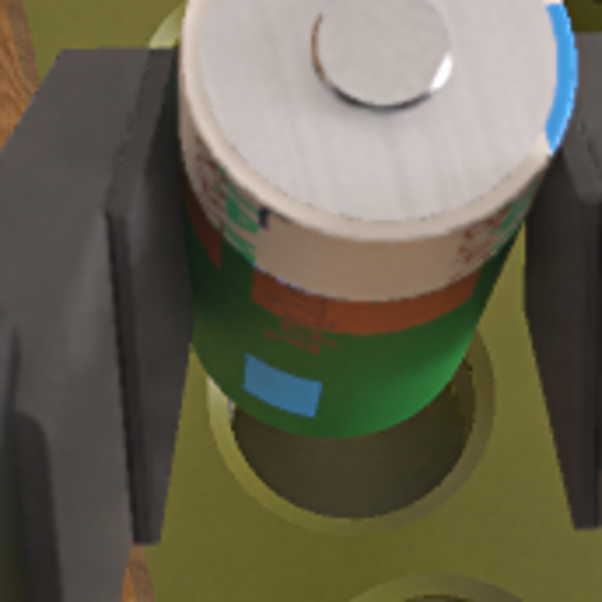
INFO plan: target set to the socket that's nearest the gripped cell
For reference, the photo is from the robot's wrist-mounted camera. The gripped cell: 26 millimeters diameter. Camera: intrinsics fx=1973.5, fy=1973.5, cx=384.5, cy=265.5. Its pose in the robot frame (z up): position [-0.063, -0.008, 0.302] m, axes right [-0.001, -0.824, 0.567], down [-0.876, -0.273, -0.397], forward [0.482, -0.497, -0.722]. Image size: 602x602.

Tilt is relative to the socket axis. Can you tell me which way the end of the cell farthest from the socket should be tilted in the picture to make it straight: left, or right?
Left

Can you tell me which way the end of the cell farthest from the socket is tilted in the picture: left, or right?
Right

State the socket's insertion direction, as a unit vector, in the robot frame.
[0.17, -0.52, -0.84]

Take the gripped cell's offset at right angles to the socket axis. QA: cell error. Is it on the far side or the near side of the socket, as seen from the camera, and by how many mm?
Near side, 1 mm

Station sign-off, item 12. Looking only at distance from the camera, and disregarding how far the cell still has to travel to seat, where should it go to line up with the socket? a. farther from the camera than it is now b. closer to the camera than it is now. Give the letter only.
a

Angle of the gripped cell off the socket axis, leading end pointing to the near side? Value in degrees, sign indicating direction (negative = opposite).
1

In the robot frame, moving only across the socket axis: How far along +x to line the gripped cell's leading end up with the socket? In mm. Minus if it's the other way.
1
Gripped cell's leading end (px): (329, 297)
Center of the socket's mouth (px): (352, 392)
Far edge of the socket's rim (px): (362, 275)
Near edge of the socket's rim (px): (341, 515)
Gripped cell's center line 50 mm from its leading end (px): (380, 53)
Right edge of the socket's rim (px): (476, 403)
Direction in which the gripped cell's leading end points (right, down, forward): [-0.09, 0.33, 0.94]
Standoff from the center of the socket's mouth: 35 mm
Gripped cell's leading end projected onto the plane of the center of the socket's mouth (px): (323, 402)
